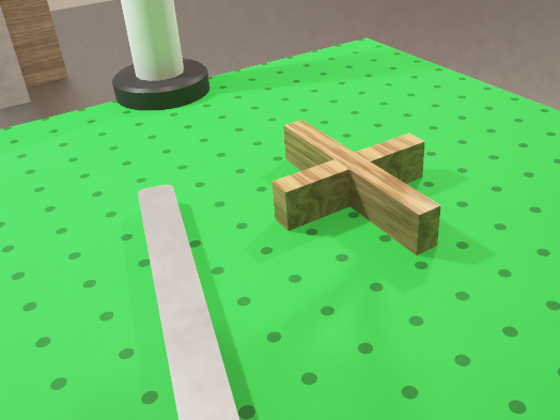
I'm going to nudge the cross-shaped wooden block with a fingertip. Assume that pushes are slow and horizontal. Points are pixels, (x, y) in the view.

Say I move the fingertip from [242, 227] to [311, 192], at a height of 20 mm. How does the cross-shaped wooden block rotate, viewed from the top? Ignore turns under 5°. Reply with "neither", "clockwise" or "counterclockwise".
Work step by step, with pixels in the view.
In the view, it goes mostly right.
The center of mass is at [352, 179]. Projected to the push's height, it's at [352, 171].
The push's line passes through the center of mass.
Pushing right, through the center of mass, slides it with almost no turn.
Answer: neither
